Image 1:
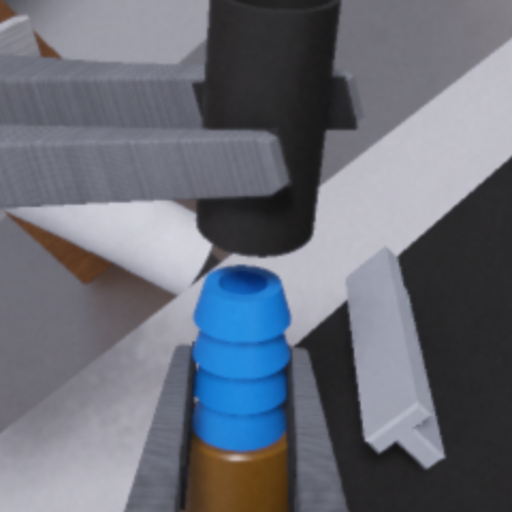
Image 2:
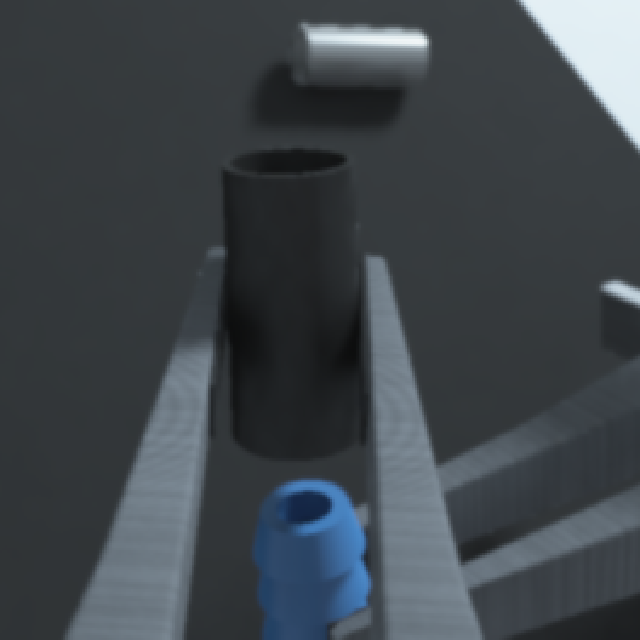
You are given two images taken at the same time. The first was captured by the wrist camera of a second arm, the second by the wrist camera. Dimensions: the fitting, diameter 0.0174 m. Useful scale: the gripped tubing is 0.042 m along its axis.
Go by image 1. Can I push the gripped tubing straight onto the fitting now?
Not yet. Tilt the gripped tubing's rear end 3° to the left and 6° further from the camera, pivoting on its leading end. Move the gripped tubing 2 mm to the left and 1 mm further from the camera. Then push it straight on.
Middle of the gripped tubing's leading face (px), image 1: (254, 225)
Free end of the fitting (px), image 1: (243, 282)
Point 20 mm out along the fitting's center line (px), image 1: (246, 175)
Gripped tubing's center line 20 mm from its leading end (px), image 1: (264, 119)
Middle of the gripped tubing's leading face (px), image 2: (297, 431)
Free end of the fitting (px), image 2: (304, 506)
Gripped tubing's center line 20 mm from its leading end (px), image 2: (293, 303)
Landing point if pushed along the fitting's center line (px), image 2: (305, 498)
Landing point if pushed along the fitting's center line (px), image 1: (252, 286)
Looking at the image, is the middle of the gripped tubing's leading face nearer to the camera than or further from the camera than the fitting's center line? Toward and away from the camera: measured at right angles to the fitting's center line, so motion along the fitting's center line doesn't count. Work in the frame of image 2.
Further
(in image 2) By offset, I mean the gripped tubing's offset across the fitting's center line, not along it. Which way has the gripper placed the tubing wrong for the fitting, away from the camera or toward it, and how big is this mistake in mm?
Away from the camera, 2 mm.
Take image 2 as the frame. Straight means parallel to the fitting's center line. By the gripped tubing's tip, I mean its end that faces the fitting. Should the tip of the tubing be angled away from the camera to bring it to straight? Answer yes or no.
yes
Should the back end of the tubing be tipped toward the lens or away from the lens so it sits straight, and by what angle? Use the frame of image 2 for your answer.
Toward the lens, 6°
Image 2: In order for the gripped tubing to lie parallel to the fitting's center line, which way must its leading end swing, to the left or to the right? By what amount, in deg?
Right, 4°
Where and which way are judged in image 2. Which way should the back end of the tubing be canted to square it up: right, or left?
It should be canted left.
